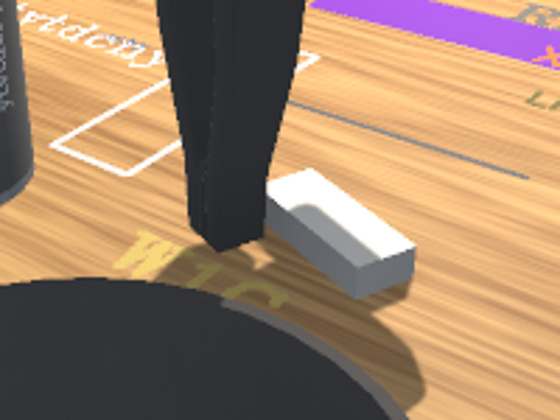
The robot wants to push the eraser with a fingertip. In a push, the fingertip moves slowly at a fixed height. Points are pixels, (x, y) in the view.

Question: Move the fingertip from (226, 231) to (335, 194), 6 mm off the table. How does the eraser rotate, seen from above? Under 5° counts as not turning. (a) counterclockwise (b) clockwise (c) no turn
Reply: b
